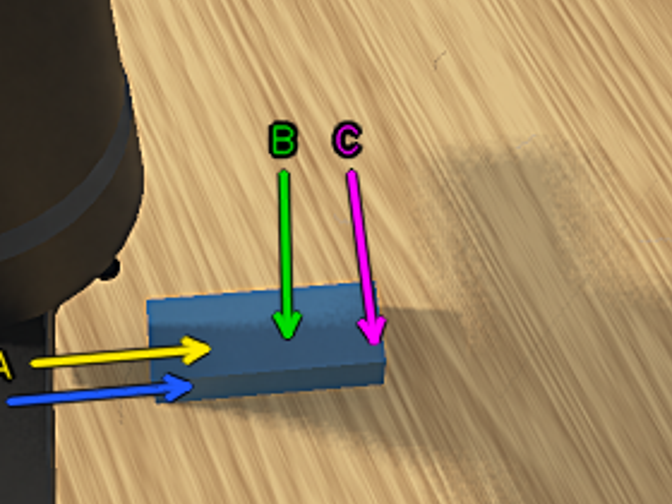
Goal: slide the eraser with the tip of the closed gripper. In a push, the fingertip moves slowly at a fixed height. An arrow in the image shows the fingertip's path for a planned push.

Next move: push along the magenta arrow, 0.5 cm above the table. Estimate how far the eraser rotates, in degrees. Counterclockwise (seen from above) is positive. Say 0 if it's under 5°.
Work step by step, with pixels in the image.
The push goes from (351, 173) to (374, 340).
In the image, it goes mostly down.
The center of mass is at (265, 342).
The push's line passes right of the center of mass.
Pushing down, right of the center of mass, turns it clockwise.
Answer: -25
